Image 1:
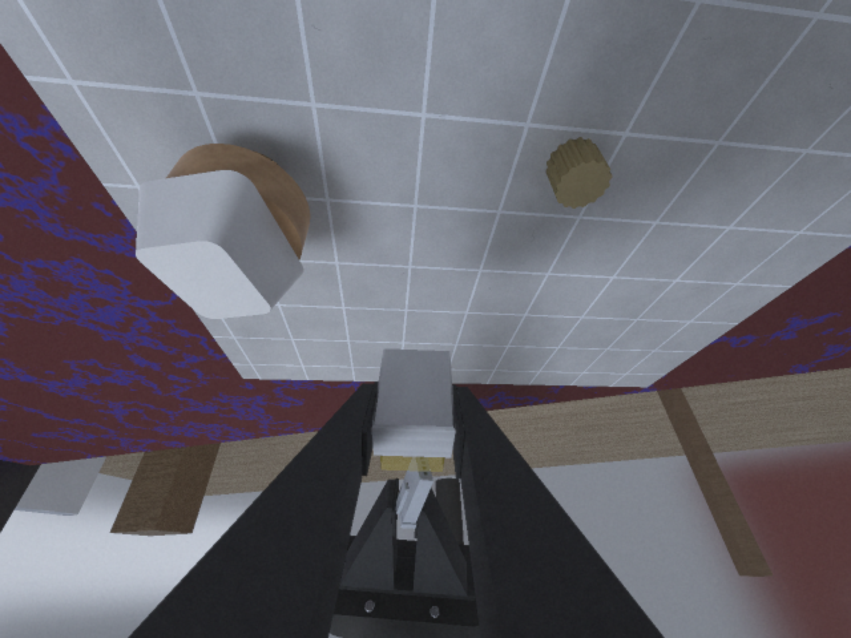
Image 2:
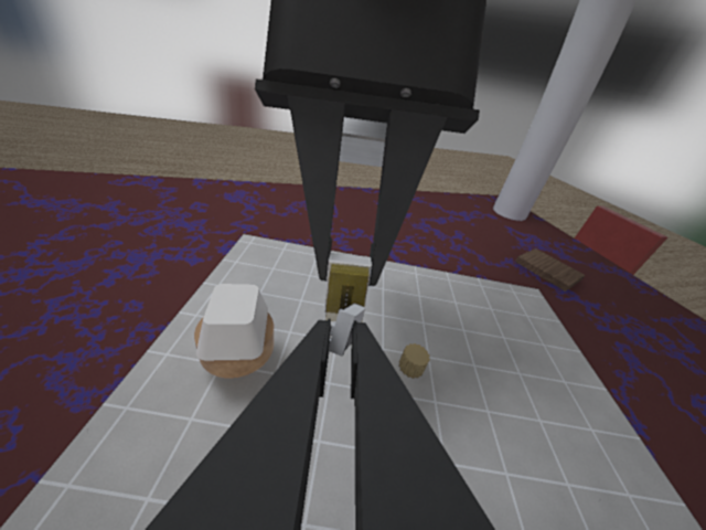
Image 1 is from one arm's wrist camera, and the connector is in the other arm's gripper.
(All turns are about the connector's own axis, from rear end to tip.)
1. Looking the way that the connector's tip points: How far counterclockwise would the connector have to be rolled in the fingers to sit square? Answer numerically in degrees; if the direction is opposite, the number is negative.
13
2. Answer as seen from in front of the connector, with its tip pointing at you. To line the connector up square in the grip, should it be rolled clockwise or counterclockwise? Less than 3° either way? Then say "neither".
clockwise
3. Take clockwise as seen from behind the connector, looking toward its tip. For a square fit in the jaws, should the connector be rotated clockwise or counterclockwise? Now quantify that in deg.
counterclockwise, 13°
